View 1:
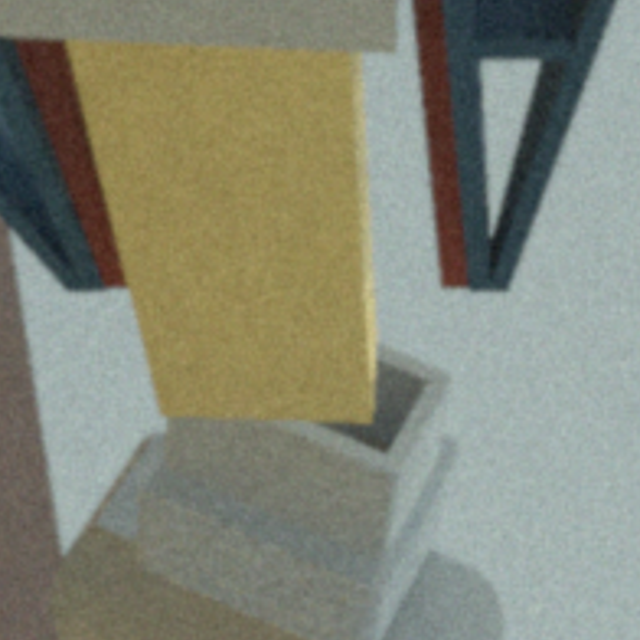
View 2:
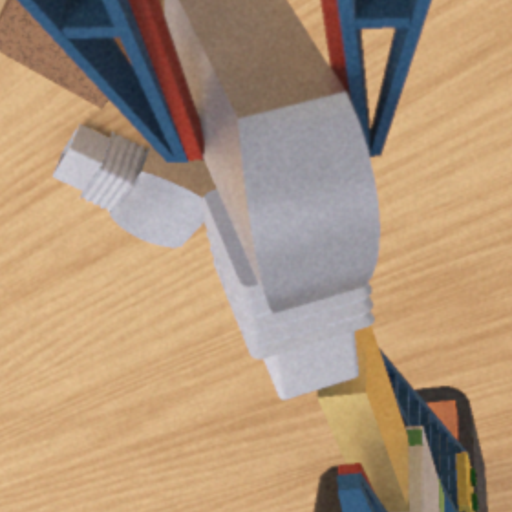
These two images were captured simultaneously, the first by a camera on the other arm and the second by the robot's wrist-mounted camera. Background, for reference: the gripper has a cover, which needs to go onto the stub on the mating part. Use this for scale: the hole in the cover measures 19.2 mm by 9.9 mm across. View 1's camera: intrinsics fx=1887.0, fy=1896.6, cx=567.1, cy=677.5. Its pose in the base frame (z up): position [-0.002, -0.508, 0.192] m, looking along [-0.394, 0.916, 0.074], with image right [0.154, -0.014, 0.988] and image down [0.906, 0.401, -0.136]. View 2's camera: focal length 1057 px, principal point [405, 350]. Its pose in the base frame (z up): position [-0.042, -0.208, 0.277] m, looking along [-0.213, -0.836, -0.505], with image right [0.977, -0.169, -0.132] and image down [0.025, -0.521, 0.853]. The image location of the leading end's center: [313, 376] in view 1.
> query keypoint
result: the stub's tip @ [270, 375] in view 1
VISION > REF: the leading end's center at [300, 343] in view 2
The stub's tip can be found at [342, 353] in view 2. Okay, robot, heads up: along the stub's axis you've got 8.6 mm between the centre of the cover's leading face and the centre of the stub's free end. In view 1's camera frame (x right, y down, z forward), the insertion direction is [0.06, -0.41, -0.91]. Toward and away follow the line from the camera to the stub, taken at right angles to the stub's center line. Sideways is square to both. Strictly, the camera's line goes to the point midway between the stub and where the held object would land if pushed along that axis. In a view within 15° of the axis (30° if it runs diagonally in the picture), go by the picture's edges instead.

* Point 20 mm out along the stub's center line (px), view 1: [287, 490]
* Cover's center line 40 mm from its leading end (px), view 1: [283, 611]
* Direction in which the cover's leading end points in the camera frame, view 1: [0.20, -0.51, -0.84]
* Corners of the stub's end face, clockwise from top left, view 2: [320, 316], [366, 311], [366, 393], [317, 397]
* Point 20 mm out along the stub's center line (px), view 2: [317, 286]
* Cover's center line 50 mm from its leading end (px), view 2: [261, 100]
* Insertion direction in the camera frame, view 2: [0.16, 0.56, 0.81]
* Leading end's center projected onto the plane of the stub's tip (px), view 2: [311, 370]
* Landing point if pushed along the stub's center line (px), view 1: [307, 321]
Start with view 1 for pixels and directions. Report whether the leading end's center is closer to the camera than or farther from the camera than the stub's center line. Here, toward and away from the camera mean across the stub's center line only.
Farther
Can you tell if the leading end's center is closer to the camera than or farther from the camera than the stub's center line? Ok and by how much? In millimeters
Farther, 5.1 mm
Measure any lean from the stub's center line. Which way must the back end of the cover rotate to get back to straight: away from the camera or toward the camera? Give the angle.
Away from the camera, 6°
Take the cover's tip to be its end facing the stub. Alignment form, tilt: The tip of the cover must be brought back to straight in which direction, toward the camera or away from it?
The tip must be brought back 6° toward the camera.
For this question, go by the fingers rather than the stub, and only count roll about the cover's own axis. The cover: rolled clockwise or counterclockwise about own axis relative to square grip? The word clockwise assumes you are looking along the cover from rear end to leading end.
Counterclockwise
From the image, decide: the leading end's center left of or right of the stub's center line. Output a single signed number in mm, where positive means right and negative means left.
3.8
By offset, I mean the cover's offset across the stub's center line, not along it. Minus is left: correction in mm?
-3.8 mm
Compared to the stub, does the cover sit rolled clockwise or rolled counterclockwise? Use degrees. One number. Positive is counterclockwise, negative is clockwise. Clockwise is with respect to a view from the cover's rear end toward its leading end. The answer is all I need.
22
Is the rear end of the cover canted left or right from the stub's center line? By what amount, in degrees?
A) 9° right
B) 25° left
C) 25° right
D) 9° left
D
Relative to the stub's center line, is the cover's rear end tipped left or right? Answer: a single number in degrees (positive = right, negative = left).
-9
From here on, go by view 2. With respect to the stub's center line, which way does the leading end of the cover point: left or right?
Left
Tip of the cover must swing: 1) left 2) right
2
